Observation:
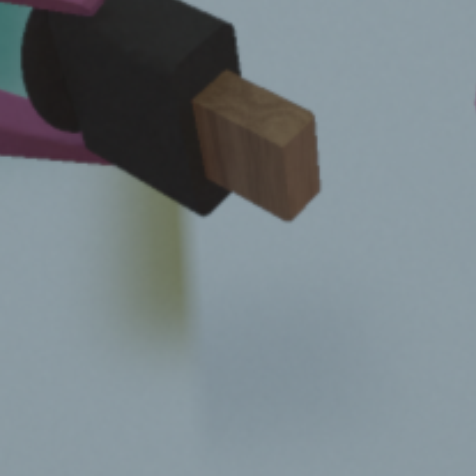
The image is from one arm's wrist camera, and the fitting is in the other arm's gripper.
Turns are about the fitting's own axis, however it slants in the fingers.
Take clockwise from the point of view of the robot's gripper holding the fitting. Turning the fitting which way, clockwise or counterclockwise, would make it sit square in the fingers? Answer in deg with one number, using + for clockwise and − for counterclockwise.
8
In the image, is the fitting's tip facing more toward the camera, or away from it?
toward
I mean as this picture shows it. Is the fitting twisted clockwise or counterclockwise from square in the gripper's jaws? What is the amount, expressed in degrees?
8° clockwise
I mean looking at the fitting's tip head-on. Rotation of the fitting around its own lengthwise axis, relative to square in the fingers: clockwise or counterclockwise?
clockwise
